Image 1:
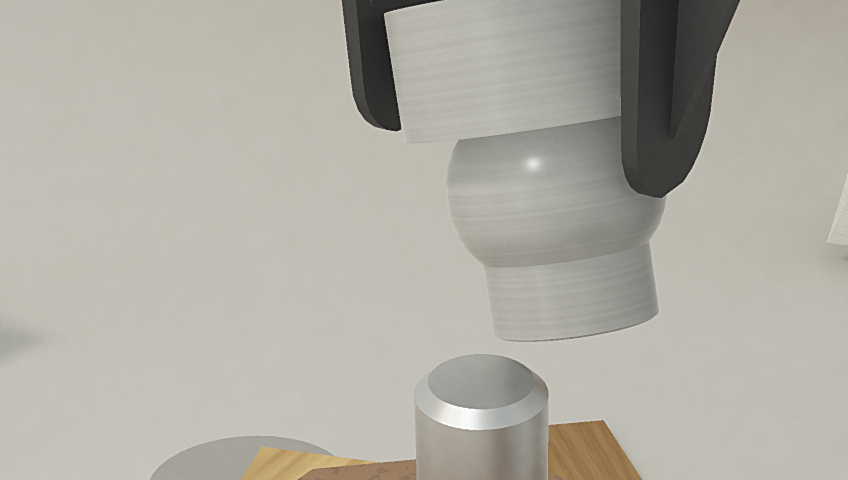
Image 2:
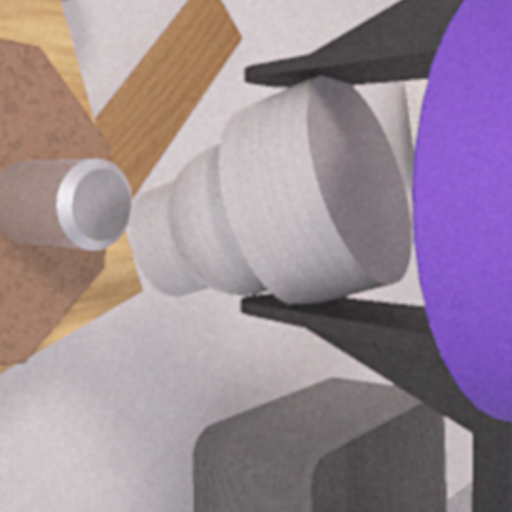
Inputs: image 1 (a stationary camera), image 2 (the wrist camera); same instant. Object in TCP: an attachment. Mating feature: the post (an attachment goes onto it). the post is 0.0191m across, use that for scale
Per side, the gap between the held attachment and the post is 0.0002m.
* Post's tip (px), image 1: [481, 380]
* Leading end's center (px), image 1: [575, 323]
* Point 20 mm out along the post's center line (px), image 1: [479, 254]
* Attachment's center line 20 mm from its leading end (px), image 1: [555, 185]
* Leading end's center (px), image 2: [165, 242]
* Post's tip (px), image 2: [102, 204]
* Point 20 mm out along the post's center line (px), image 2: [165, 207]
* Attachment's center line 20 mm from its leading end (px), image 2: [242, 217]
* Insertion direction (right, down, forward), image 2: [-0.73, -0.01, 0.69]
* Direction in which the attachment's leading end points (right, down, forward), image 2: [-0.82, 0.29, 0.50]
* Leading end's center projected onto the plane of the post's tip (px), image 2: [148, 241]
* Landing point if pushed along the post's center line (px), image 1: [575, 359]

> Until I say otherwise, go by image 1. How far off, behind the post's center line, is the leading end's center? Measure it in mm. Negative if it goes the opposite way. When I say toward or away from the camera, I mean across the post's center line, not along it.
6

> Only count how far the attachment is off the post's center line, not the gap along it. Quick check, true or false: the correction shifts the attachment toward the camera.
True

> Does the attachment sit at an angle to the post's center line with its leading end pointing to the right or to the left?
Right

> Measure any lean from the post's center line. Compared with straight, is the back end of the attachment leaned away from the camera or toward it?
Away from the camera

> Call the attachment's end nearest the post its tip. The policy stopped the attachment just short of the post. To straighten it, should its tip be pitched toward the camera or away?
Its tip should be pitched away from the camera.

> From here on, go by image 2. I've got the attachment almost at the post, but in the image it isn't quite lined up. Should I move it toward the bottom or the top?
top
